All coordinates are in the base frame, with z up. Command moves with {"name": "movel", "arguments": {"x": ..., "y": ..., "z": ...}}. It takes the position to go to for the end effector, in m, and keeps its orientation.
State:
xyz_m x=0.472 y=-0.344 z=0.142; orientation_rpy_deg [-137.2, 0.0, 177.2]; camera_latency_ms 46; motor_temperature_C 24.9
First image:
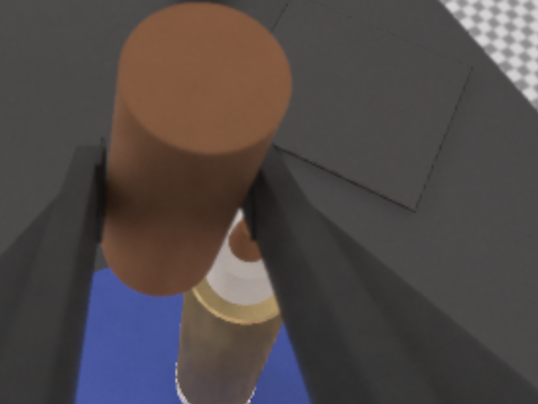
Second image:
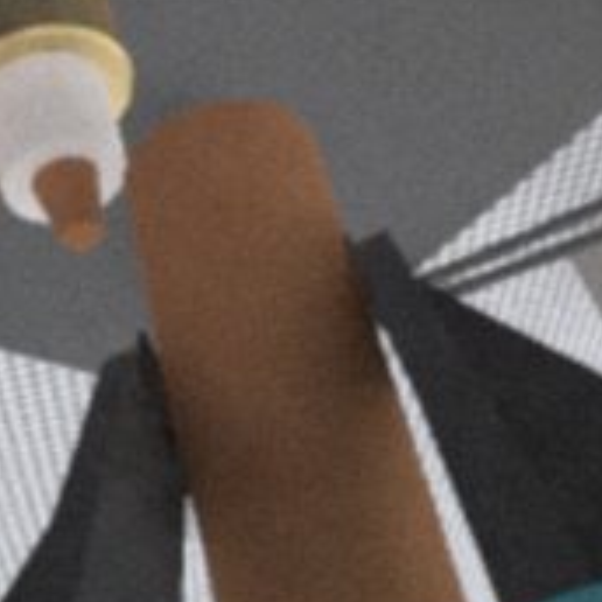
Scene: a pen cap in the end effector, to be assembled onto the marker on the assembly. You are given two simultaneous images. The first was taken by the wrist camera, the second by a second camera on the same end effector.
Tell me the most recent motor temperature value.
24.9 C
